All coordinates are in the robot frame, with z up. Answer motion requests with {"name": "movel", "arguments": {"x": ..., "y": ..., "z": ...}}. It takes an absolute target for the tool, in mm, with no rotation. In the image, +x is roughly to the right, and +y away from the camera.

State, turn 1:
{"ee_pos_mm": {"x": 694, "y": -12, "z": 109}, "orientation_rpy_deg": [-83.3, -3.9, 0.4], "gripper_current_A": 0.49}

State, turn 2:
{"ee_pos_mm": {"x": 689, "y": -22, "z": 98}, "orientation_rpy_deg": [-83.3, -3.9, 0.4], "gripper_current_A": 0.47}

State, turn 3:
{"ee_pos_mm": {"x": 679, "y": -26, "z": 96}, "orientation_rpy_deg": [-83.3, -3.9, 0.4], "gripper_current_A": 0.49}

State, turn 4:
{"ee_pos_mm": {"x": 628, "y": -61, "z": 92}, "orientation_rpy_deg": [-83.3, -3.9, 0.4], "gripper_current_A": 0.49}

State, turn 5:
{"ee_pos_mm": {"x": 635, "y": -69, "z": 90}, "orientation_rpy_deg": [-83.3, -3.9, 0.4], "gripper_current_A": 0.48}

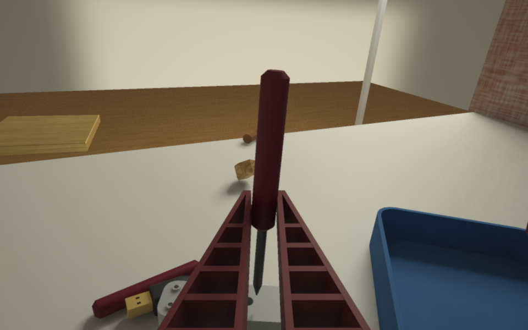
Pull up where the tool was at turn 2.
{"x": 689, "y": -22, "z": 98}
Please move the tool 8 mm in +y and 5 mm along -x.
{"name": "movel", "arguments": {"x": 630, "y": -61, "z": 90}}
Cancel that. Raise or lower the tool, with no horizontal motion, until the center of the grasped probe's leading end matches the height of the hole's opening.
{"name": "movel", "arguments": {"x": 635, "y": -69, "z": 84}}
